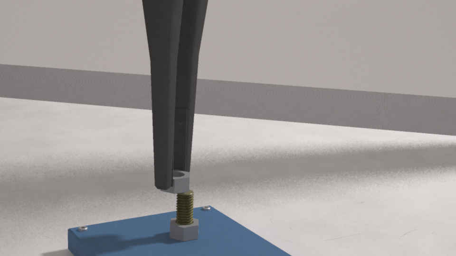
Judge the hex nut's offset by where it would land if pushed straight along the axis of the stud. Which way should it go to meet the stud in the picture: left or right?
Right
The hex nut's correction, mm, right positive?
4.6 mm
